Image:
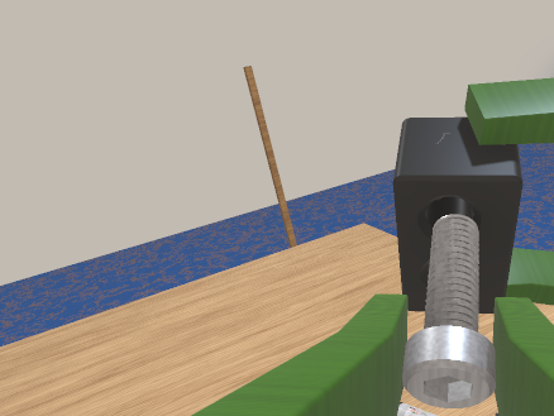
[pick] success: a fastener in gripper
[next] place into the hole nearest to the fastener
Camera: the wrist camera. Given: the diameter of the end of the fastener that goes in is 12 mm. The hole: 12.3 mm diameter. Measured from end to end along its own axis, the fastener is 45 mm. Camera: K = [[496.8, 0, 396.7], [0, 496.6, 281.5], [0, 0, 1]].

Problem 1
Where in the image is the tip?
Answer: x=455, y=230
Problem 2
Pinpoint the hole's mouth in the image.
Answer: x=449, y=220
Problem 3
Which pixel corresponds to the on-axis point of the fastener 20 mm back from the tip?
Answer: x=452, y=290
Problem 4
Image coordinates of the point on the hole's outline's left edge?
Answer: x=425, y=220
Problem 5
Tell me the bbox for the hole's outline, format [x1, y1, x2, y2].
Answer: [425, 201, 473, 237]
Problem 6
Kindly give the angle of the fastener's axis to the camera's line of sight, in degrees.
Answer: 43
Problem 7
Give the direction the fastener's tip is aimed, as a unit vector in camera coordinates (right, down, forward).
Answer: [0.11, -0.76, 0.64]
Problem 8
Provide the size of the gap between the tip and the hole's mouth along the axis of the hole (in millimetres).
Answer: 1.9
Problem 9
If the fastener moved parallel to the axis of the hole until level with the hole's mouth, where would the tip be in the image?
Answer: x=455, y=225
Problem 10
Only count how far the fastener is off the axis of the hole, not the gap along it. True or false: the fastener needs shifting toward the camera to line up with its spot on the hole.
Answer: True
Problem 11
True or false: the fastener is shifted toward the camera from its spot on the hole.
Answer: False
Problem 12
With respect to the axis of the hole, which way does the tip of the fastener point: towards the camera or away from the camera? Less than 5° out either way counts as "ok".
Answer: ok
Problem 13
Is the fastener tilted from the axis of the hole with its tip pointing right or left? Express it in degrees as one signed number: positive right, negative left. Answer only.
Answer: +1
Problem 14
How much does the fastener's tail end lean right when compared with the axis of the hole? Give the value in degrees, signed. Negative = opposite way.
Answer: -1
